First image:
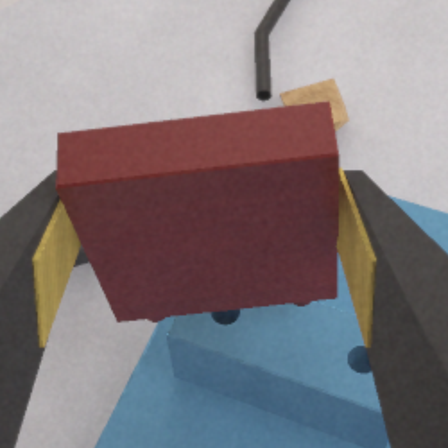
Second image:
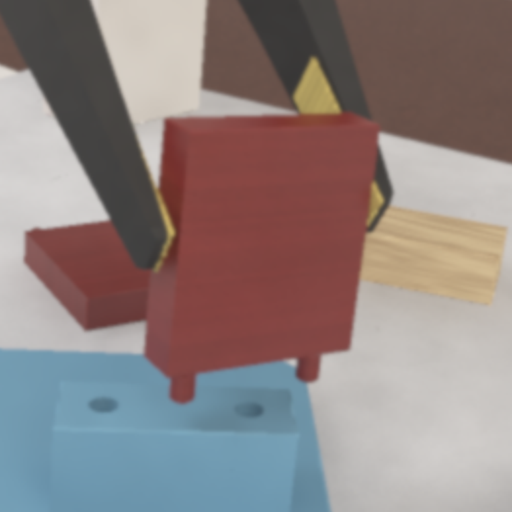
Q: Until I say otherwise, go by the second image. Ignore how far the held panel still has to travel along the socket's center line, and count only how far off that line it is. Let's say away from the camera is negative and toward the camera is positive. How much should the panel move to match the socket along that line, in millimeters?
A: +1.3 mm
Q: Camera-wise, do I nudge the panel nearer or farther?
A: nearer
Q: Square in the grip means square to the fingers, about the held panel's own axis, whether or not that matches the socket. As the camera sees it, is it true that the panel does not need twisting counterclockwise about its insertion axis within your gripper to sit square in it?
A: Yes
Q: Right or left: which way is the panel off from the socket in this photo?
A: It's off to the right.
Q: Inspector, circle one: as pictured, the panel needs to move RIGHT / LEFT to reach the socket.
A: Left
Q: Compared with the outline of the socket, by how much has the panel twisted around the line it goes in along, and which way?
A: Anticlockwise, 26°.
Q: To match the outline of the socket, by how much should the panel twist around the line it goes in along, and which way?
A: Clockwise, 26°.
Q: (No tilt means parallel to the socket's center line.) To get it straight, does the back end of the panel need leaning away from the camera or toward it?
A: Toward the camera
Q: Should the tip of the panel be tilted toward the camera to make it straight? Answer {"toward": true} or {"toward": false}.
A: {"toward": false}
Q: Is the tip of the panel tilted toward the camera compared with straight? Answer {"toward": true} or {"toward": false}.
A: {"toward": true}
